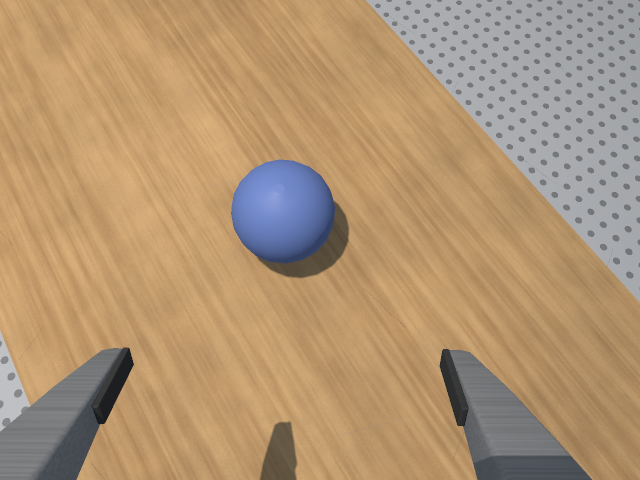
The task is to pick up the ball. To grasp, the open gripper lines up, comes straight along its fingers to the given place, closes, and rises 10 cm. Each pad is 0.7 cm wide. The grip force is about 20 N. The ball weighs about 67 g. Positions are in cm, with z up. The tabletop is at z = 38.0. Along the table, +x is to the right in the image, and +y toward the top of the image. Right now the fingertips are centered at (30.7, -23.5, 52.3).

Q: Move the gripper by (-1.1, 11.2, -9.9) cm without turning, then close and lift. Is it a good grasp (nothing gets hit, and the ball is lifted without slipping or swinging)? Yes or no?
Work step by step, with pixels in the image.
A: Open fingertips: (209, 173) and (361, 173)
Their height above the table: 4.3 cm
Way in: clear.
The fingers overlap it by 2.8 cm from their tips.
They meet a corner or a slope.
That's too steep for friction to hold.
Answer: No

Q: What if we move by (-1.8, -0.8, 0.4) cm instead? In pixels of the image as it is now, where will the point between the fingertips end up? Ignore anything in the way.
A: (217, 384)

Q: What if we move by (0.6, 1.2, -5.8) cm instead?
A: (312, 341)
